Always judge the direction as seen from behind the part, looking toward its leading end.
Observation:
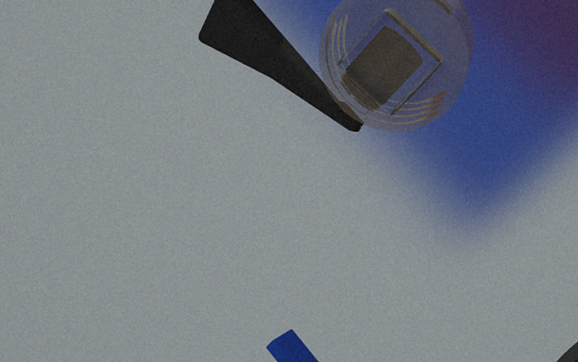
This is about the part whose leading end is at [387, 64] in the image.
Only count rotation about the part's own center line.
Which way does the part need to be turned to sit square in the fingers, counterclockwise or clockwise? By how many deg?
Clockwise, 11°
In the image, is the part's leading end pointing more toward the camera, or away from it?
Toward
